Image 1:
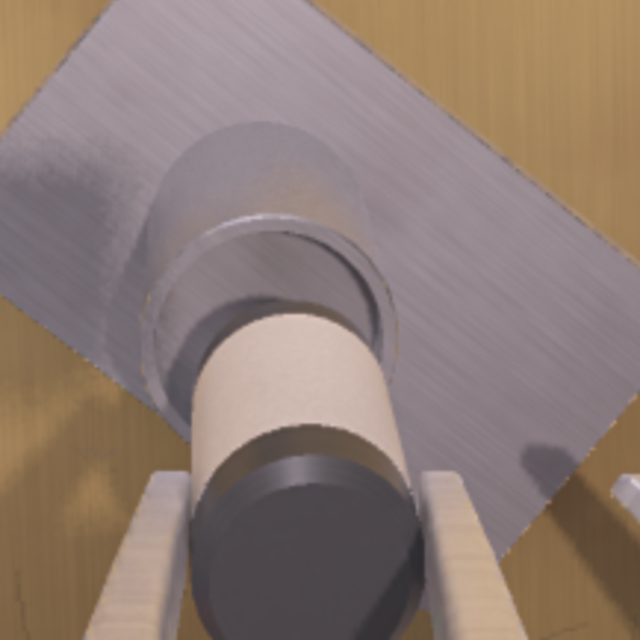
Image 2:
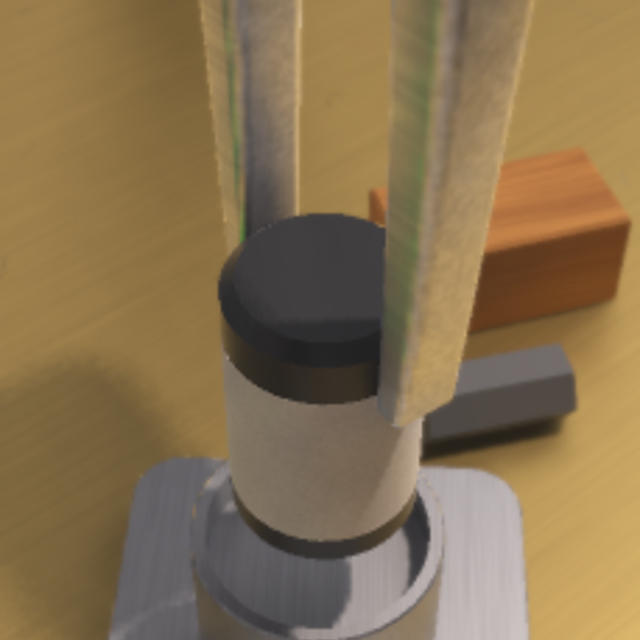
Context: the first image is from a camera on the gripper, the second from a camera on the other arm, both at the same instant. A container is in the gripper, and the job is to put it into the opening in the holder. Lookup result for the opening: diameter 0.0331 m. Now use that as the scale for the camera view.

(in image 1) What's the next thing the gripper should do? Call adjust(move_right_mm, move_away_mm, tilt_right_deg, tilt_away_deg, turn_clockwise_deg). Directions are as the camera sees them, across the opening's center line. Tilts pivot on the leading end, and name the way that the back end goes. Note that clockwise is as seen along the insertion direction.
adjust(-2.0, -0.5, 0, 0, 0)
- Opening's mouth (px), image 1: (269, 343)
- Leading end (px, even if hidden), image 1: (288, 386)
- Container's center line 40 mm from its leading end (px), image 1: (309, 568)
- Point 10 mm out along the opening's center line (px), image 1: (272, 377)
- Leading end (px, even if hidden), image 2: (324, 489)
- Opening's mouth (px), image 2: (317, 528)
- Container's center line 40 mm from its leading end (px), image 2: (324, 288)
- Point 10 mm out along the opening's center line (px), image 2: (317, 487)
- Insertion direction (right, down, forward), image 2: [0.02, 0.72, 0.70]
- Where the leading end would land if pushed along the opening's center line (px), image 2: (323, 538)
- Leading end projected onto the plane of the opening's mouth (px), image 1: (283, 345)

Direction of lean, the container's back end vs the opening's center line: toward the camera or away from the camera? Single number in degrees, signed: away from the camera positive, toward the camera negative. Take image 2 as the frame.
0.0

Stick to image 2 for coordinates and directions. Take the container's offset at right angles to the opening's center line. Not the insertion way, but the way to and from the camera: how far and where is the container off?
1.8 mm too close to the camera
